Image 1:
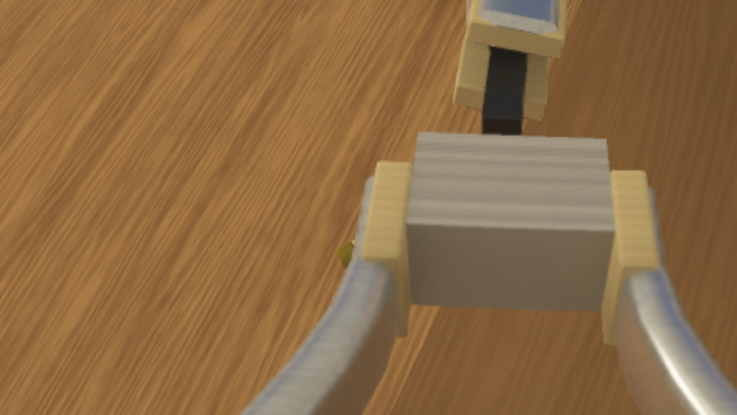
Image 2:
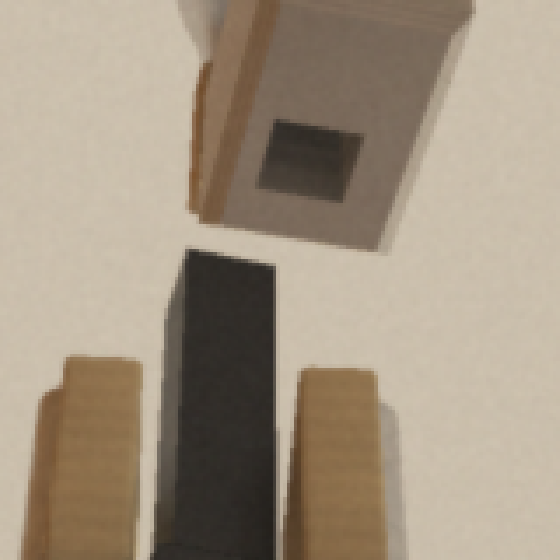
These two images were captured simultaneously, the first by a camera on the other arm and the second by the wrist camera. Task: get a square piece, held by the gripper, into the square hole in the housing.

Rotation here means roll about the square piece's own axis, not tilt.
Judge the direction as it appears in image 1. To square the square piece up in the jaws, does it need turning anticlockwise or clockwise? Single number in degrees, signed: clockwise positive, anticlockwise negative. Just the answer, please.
11.6
